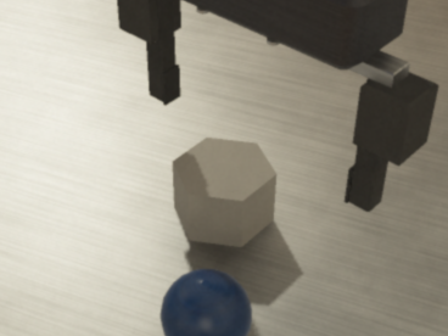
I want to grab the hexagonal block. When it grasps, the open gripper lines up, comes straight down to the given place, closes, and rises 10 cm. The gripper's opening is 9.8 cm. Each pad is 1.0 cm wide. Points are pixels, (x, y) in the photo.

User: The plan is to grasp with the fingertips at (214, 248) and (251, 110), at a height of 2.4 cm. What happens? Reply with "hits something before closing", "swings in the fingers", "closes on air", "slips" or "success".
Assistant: success
